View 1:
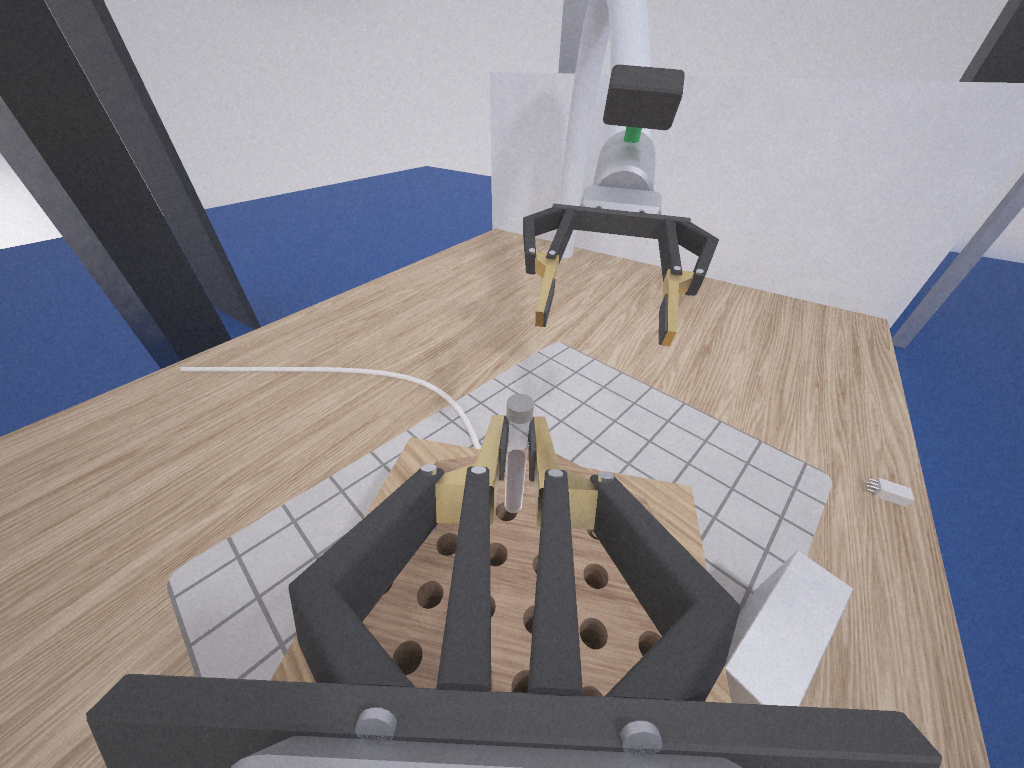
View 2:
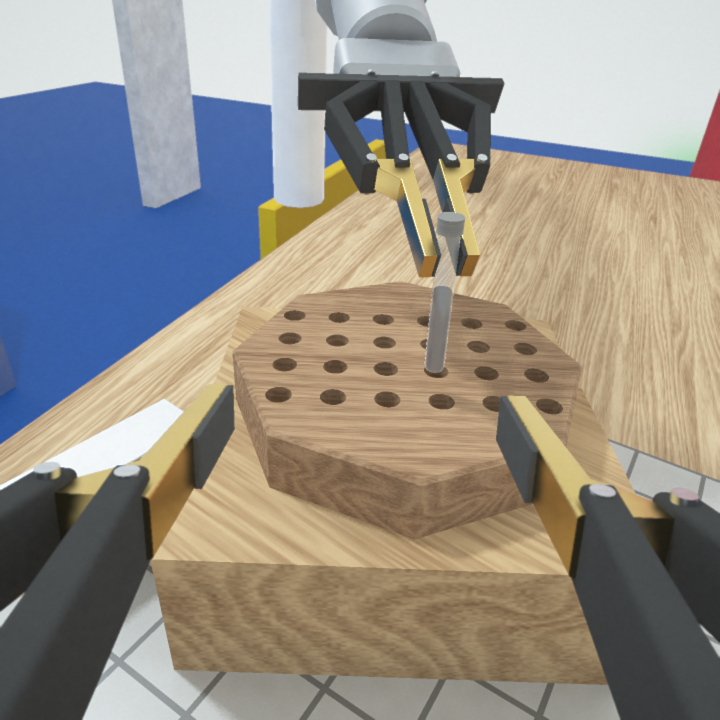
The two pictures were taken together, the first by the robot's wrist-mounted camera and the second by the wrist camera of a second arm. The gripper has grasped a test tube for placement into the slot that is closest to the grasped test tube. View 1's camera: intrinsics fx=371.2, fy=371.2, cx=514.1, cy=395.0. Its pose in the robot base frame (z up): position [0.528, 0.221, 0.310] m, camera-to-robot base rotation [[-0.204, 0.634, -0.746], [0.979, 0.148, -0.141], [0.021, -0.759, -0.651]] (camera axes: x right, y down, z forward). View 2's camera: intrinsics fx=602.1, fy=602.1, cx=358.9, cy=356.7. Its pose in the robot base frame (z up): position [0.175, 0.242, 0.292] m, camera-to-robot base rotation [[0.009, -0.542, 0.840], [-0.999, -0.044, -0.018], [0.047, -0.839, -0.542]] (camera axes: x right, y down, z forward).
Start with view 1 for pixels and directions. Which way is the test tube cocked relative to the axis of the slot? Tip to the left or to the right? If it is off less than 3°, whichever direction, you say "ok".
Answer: ok
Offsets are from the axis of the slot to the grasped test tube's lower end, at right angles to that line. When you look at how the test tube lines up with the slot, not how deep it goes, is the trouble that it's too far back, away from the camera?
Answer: No
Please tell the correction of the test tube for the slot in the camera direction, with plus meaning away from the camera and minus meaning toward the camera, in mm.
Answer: +7 mm
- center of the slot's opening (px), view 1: (506, 511)
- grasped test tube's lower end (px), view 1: (513, 506)
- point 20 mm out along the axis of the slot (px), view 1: (506, 491)
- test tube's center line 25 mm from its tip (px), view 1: (515, 477)
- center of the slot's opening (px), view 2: (441, 401)
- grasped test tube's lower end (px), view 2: (434, 367)
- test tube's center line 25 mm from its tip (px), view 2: (439, 322)
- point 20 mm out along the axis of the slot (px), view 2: (446, 367)
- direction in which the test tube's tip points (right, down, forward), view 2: [-0.03, 0.84, 0.55]
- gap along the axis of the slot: 16 mm
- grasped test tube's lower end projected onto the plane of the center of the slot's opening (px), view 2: (430, 394)
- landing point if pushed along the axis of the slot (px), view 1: (512, 521)
